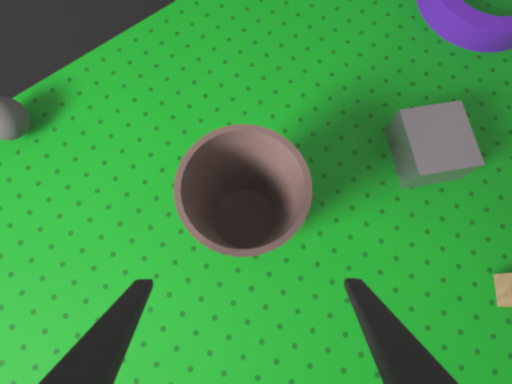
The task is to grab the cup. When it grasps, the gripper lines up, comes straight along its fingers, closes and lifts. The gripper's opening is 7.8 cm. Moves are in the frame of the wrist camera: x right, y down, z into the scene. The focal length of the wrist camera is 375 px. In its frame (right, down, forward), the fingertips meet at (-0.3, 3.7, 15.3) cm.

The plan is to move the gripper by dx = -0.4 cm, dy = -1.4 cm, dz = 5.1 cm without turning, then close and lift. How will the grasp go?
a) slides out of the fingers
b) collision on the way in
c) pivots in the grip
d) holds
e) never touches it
a
